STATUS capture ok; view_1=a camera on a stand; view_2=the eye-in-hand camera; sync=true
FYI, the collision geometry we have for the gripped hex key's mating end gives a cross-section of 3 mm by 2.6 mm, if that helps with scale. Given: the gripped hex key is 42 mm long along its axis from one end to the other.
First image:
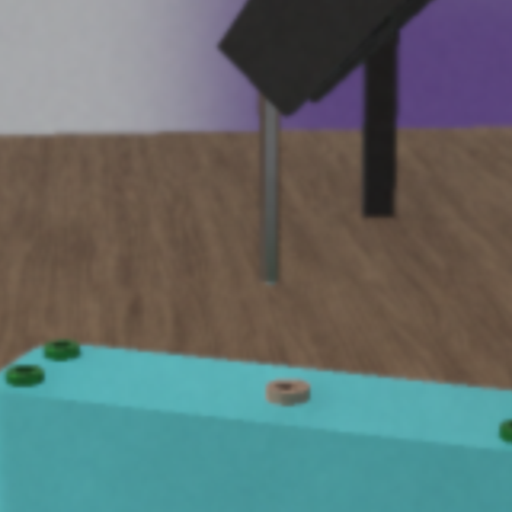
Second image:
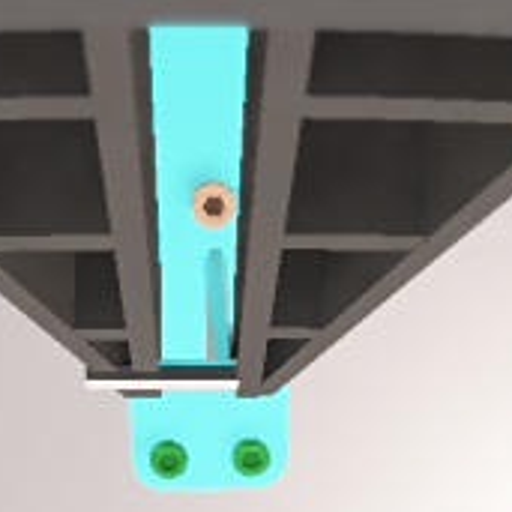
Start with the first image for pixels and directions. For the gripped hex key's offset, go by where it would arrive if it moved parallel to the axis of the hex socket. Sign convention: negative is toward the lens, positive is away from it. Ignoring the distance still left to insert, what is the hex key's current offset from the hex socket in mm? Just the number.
0.9
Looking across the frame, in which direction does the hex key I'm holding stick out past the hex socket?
To the left.
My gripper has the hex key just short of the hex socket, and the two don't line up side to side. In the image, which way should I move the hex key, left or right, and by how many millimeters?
Right, 2.6 mm
